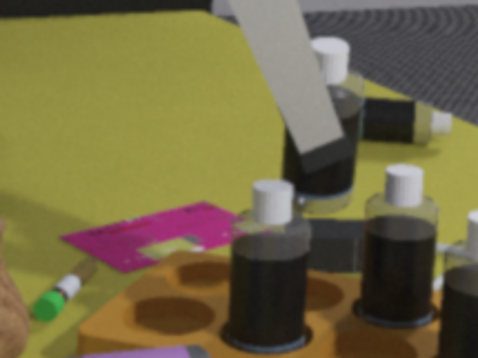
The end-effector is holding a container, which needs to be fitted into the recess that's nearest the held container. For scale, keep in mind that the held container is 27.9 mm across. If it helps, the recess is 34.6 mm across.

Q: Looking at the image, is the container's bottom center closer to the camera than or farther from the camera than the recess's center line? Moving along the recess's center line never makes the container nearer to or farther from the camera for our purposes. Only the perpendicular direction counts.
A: Closer
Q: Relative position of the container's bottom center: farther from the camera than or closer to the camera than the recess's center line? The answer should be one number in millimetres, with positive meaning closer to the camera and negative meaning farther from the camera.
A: 7
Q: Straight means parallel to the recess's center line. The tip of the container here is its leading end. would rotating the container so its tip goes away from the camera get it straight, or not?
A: no
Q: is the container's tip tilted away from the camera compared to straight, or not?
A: yes
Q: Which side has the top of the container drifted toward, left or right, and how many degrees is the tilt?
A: Right, 2°
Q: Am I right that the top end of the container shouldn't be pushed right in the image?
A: Yes
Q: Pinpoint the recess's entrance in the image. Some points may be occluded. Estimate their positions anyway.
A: [300, 293]
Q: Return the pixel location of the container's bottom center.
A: [316, 197]
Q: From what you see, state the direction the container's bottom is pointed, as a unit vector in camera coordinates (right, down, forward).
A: [-0.09, 0.91, 0.42]
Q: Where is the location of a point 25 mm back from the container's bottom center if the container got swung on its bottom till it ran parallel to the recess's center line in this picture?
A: [319, 134]
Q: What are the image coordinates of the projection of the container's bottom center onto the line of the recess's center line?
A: [305, 191]
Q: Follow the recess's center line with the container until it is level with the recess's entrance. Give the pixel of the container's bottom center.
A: [310, 300]
